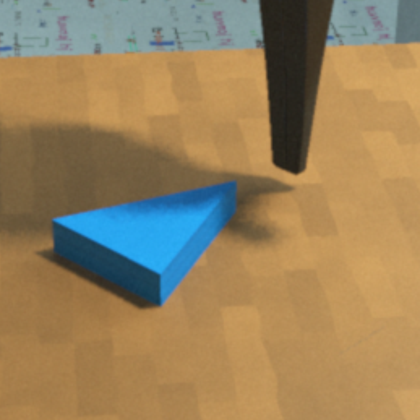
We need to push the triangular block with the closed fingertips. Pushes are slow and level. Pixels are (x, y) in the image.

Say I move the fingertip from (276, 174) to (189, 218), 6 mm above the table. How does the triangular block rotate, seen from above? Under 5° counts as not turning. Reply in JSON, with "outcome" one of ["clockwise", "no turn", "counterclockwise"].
{"outcome": "no turn"}
